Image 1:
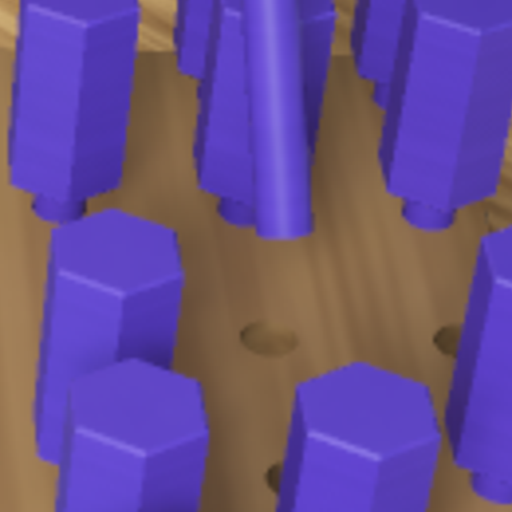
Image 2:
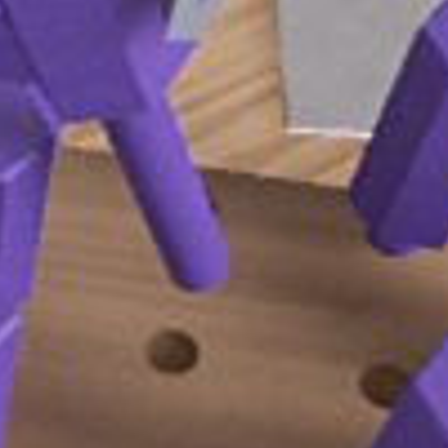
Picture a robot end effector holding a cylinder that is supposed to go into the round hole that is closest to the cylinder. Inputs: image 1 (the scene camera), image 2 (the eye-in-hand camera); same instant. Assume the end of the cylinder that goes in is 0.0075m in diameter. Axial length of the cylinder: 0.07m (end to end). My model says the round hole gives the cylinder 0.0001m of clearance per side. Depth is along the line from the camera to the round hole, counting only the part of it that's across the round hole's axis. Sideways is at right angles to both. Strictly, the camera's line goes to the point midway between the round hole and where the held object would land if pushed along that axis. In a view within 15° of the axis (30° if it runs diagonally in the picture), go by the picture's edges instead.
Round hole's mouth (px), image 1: (268, 338)
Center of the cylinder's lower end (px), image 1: (284, 231)
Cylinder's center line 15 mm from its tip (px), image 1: (277, 122)
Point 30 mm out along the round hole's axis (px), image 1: (296, 161)
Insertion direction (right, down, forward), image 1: [-0.04, 0.77, 0.63]
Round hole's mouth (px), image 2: (171, 351)
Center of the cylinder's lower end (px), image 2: (198, 267)
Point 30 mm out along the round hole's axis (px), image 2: (219, 204)
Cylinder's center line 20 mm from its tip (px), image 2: (159, 172)
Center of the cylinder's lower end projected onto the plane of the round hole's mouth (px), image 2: (171, 351)
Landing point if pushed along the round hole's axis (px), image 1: (268, 338)
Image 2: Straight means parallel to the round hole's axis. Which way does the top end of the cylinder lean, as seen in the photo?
Left
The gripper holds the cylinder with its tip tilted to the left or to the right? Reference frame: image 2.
The tip is tilted to the right.
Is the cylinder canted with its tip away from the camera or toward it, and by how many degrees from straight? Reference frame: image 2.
Tip away from the camera, 11°
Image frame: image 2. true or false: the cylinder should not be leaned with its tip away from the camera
true
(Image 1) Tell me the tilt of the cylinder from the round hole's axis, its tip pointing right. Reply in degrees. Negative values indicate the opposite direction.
12
